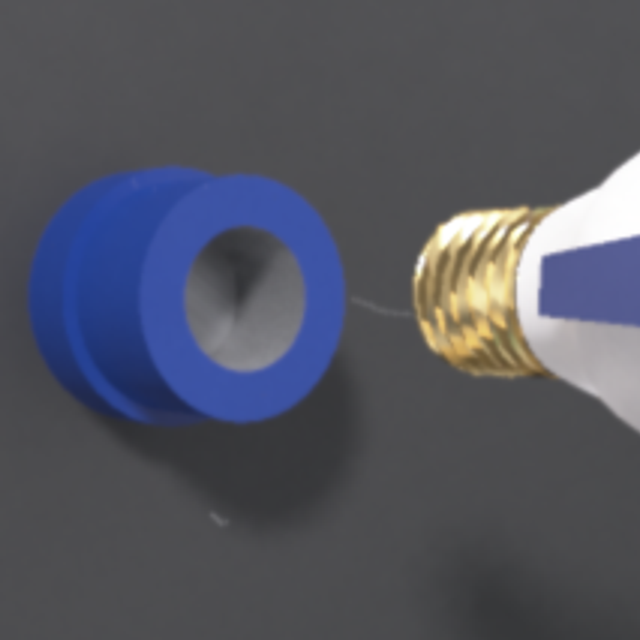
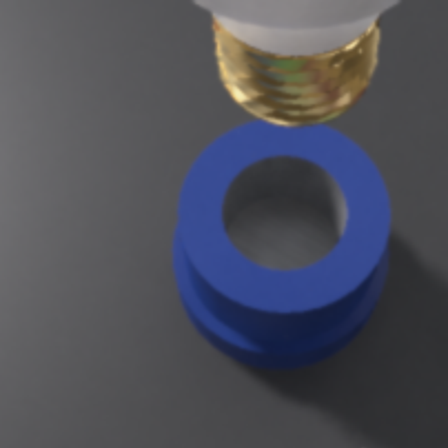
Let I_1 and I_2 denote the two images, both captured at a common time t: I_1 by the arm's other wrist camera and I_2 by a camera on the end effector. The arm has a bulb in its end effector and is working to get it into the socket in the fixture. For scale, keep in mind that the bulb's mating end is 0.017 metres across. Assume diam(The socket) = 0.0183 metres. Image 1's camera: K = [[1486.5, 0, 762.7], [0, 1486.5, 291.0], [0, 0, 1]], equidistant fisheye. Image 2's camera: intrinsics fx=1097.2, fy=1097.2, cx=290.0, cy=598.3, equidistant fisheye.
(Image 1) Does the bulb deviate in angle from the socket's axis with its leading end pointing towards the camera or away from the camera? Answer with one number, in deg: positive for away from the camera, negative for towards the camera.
+2.5
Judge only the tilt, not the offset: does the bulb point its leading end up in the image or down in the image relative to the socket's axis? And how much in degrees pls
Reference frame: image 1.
Down, 0.5°
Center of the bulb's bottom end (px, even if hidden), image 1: (473, 292)
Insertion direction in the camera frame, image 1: [-0.79, -0.01, 0.61]
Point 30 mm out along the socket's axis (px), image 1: (390, 301)
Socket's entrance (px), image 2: (284, 211)
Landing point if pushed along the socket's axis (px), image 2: (284, 204)
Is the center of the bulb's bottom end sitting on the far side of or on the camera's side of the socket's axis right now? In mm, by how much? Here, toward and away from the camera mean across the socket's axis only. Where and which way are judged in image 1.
0.0 mm
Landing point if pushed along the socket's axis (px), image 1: (246, 289)
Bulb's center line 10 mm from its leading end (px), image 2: (296, 17)
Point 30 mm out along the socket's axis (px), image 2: (292, 125)
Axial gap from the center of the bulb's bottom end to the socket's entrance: 44.1 mm
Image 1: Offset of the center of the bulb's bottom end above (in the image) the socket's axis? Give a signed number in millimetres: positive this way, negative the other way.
+1.1
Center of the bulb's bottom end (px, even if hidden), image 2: (296, 63)
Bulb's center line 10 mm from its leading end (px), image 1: (536, 292)
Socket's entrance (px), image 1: (246, 298)
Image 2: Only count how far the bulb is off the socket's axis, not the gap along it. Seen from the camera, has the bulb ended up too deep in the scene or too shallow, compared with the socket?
Too deep
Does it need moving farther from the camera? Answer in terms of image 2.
No.
